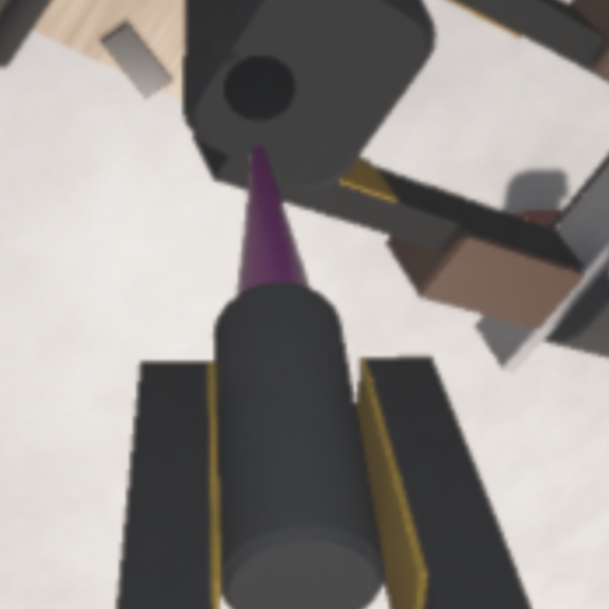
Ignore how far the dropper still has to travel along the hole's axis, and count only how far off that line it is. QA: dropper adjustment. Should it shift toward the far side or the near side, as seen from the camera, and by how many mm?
Near side, 7 mm

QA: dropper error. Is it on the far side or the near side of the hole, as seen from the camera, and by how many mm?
Far side, 7 mm

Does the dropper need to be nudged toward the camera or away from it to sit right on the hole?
Toward it

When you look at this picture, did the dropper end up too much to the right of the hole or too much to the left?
left

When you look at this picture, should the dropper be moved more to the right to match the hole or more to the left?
right

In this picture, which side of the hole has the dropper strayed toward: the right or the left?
It has strayed toward the left.
